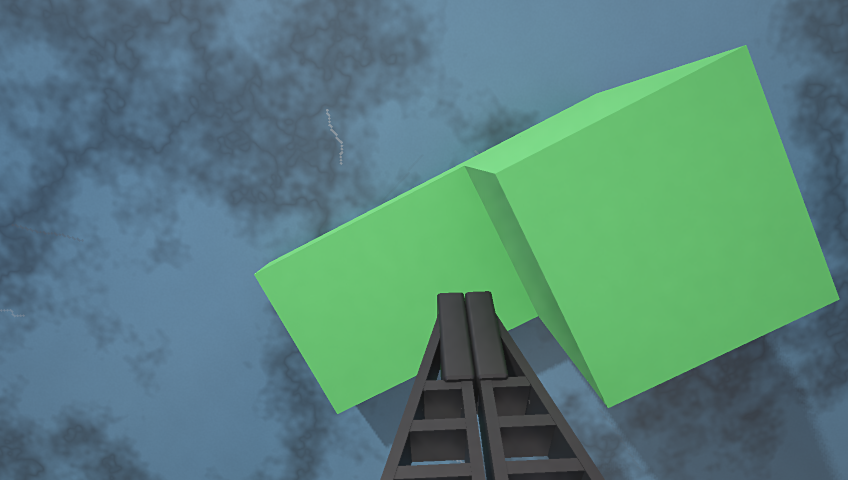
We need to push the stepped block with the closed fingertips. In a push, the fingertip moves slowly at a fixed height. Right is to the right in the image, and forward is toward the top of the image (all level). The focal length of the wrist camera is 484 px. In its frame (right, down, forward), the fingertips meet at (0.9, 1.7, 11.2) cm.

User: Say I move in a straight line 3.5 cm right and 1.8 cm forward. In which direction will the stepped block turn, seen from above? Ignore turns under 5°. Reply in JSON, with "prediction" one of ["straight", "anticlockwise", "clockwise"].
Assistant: {"prediction": "straight"}
